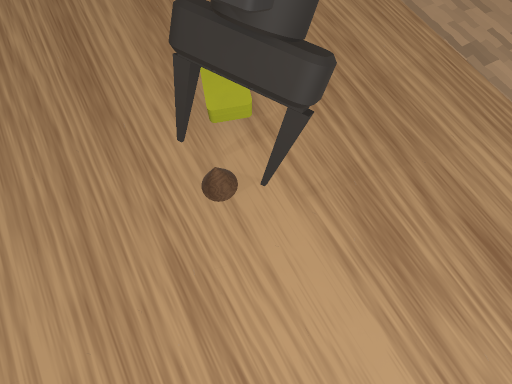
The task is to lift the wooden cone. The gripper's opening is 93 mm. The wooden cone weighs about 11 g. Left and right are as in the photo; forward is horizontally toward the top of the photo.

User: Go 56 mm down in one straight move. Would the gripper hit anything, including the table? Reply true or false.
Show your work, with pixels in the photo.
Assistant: Path of the gripper's tip: (220, 161) to (225, 184)
Height above the table: 40 mm to -16 mm
After 40 mm, a finger hits the table at (188, 157).
Answer: true
